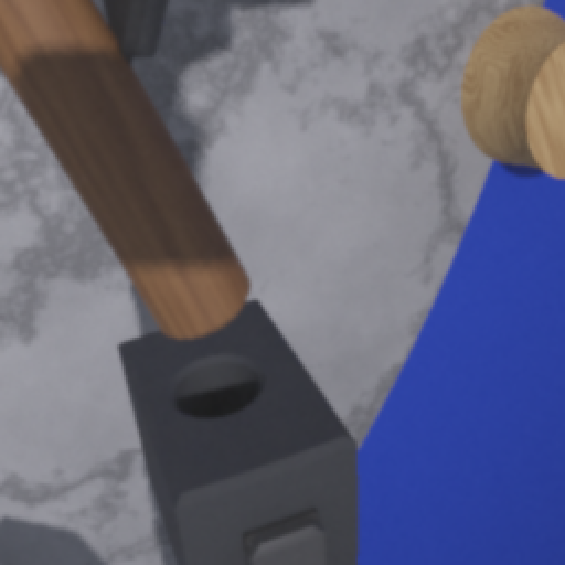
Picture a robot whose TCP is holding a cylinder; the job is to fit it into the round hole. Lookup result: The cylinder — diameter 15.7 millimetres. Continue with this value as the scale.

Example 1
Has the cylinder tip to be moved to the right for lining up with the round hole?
no
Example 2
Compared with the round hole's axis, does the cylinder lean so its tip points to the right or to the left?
right
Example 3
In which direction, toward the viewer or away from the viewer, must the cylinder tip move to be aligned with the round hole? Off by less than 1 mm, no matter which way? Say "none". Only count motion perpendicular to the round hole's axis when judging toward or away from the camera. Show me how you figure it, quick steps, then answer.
Tip at (208, 310), round hole at (216, 385)
Gap along the axis ≈ 26.7 mm
Pushed straight in, it lands at (229, 434)
Its miss has a component of 51.1 px toward the viewer
Scale that way ≈ 3.61 px/mm
Offset = 51.1 / 3.61 = 14.2 mm
So: away
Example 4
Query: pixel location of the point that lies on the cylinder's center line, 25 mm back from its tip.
(134, 181)
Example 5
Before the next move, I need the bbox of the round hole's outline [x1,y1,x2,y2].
[173, 358, 259, 414]
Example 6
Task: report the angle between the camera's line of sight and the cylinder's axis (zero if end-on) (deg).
59
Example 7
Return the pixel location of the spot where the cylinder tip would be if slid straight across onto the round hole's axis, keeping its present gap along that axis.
(194, 265)
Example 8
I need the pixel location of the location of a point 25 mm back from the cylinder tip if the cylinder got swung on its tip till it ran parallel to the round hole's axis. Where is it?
(180, 166)
